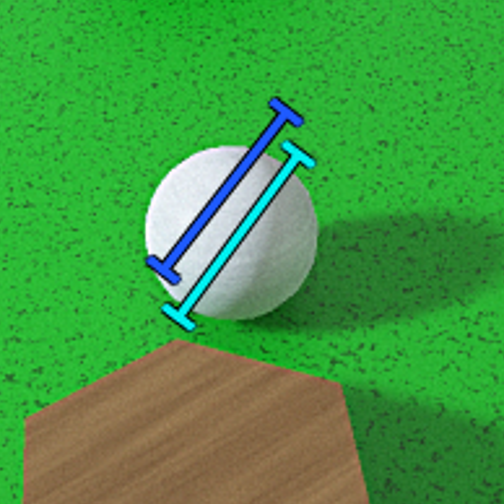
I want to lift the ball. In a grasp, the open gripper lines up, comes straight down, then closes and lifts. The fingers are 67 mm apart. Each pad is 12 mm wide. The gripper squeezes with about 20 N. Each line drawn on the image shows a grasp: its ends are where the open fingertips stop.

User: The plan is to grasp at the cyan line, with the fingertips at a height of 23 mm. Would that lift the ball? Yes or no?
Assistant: Yes
